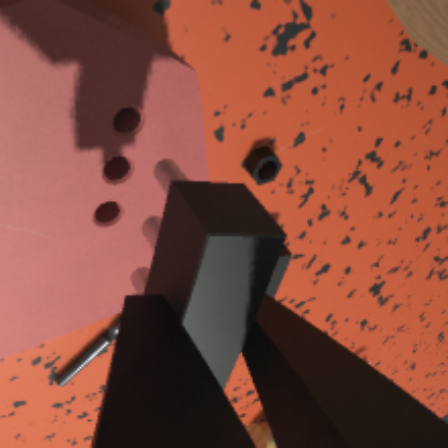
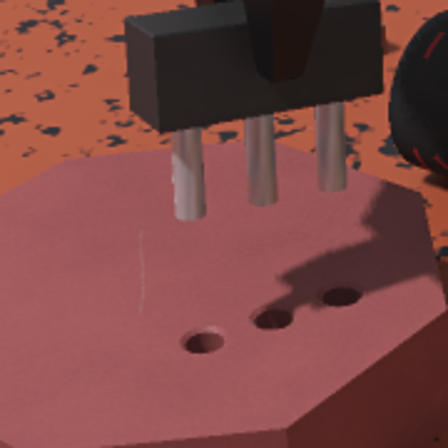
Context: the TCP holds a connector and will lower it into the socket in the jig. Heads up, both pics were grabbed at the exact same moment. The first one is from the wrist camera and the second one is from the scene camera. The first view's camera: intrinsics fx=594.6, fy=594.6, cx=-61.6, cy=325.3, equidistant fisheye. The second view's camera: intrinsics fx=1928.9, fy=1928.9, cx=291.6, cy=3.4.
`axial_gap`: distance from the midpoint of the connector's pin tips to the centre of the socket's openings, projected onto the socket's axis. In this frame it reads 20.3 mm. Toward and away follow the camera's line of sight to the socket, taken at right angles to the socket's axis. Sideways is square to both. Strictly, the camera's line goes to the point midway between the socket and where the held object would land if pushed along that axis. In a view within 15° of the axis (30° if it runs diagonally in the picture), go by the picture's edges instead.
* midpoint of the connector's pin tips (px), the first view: [153, 226]
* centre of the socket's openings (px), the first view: [118, 170]
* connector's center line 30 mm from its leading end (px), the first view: [211, 332]
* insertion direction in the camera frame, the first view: [-0.16, -0.74, 0.66]
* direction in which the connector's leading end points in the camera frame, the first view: [-0.03, -0.66, 0.75]
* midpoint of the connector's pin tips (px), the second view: [262, 201]
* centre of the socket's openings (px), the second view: [273, 316]
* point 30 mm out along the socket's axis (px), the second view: [254, 150]
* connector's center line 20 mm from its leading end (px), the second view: [256, 77]
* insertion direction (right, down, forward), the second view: [0.09, 0.91, 0.40]
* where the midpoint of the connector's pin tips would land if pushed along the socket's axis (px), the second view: [275, 311]
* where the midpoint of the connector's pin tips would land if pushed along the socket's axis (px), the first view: [114, 167]

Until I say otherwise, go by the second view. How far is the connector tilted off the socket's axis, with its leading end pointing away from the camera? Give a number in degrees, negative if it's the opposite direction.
-9

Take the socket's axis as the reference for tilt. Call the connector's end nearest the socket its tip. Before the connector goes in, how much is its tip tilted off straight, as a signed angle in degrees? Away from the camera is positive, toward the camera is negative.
-9°

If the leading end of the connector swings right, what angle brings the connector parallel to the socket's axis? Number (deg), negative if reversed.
3

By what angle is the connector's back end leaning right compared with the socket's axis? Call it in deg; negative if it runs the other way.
3

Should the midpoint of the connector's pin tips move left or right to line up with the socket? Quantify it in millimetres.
0 mm

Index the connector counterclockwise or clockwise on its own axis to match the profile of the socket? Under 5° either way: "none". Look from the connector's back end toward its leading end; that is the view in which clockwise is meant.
none

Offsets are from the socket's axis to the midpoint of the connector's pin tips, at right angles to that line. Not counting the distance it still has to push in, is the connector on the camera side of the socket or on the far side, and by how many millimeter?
On the far side, 1 mm.

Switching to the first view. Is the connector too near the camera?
Yes

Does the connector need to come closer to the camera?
No.
